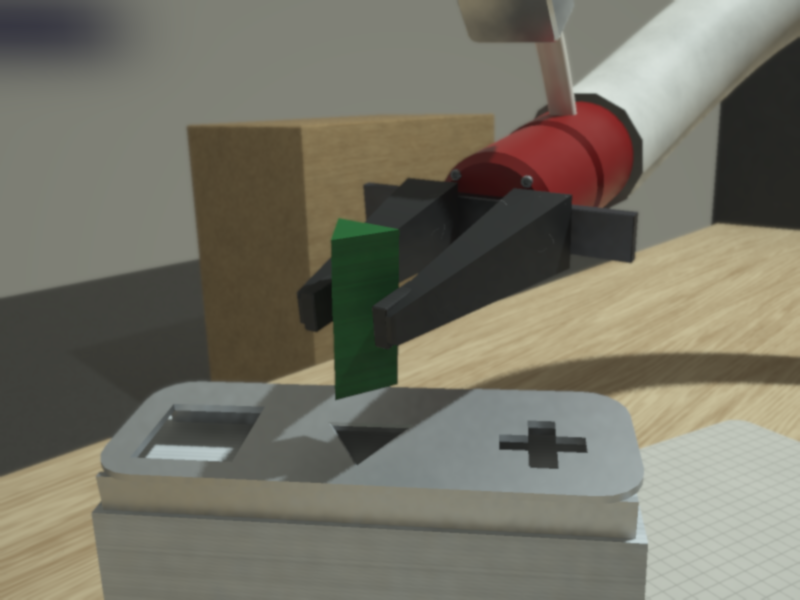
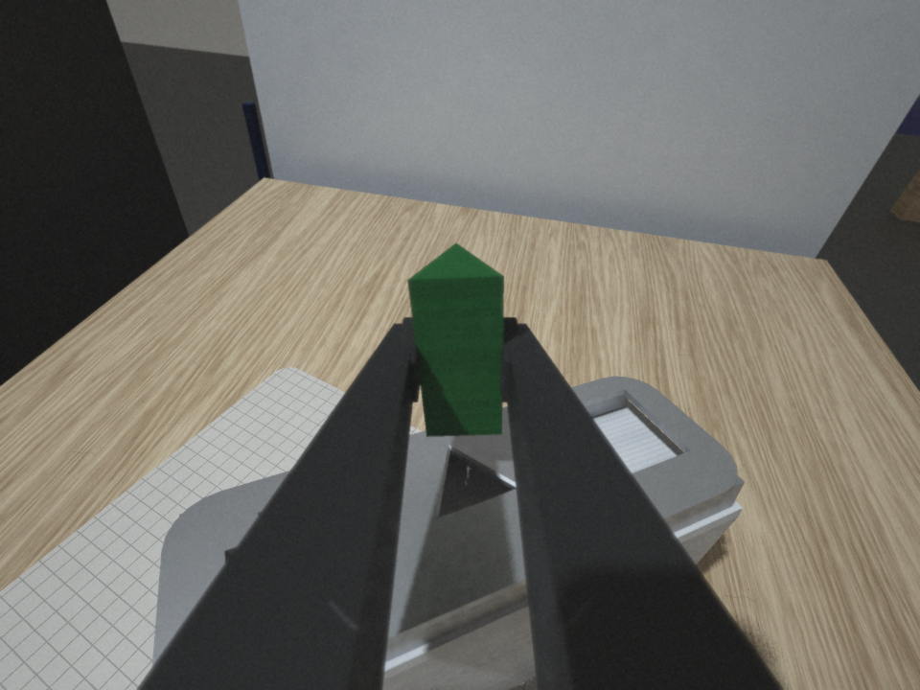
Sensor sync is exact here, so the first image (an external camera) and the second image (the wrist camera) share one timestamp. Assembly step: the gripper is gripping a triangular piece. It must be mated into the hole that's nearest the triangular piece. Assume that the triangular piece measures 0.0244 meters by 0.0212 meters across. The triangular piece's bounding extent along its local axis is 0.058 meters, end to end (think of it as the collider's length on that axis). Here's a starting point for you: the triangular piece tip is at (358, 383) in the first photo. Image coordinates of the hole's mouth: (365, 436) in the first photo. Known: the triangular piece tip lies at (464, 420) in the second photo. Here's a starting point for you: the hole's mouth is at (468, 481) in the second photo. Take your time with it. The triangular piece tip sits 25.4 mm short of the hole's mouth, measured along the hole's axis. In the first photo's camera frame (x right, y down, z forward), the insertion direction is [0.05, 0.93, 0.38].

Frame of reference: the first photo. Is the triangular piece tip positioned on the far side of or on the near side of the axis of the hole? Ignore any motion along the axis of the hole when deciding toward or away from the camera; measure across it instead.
Near side
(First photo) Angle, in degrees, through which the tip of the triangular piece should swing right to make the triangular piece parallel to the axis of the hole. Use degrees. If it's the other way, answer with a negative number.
3
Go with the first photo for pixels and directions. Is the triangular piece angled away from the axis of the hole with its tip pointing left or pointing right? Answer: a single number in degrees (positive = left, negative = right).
3
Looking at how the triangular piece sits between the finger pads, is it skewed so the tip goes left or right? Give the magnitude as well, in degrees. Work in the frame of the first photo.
2 degrees left
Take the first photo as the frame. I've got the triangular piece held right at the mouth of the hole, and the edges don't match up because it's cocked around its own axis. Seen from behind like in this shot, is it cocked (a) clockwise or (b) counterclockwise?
a
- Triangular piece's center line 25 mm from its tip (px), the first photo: (357, 319)
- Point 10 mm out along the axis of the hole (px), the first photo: (364, 413)
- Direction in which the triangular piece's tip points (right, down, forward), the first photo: [-0.01, 0.92, 0.38]
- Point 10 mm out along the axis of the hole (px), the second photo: (469, 462)
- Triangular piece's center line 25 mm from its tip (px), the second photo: (461, 361)
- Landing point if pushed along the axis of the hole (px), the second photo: (463, 470)
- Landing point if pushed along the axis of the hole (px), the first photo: (363, 444)
